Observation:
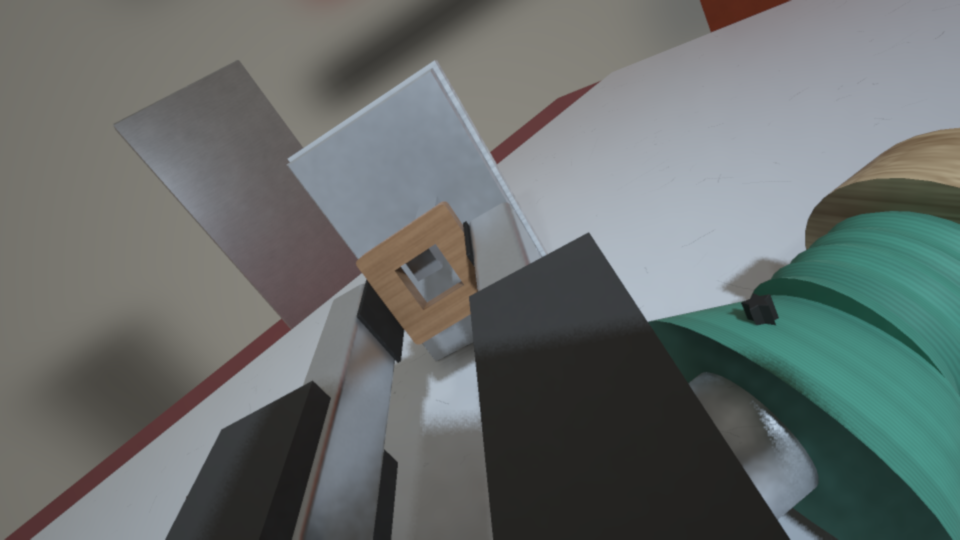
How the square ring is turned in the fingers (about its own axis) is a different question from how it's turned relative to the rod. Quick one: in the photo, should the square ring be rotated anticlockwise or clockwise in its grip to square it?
It should be rotated clockwise in its grip.
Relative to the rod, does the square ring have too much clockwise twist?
No.
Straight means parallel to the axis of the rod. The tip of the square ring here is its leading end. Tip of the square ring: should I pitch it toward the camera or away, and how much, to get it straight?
Toward, 7°
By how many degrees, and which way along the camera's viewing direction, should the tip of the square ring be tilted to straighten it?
7° toward the camera
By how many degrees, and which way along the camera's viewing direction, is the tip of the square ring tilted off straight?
7° away from the camera
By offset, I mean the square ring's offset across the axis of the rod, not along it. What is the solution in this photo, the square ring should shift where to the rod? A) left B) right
A
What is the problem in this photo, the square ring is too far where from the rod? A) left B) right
B
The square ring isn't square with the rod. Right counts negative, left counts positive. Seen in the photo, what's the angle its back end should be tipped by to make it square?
-5°
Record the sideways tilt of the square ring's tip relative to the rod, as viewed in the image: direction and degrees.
Right, 5°
